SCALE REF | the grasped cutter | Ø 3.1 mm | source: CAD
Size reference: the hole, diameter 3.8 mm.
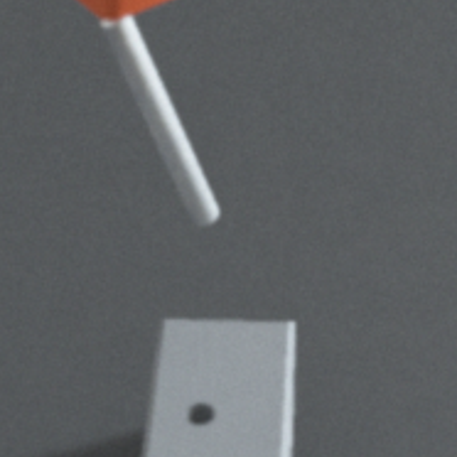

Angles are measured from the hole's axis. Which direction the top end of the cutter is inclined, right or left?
It is inclined to the left.

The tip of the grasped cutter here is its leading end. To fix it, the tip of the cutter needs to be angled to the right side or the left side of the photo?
It needs to be angled to the left side.

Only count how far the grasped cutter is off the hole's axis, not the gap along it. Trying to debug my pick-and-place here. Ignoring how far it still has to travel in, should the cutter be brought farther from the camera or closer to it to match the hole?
Closer

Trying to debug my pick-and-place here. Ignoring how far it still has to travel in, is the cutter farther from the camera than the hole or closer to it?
Farther

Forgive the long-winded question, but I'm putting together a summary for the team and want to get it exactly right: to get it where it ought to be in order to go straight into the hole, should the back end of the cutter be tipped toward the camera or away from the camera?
Toward

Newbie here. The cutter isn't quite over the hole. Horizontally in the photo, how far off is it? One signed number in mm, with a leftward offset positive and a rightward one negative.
-2.0 mm
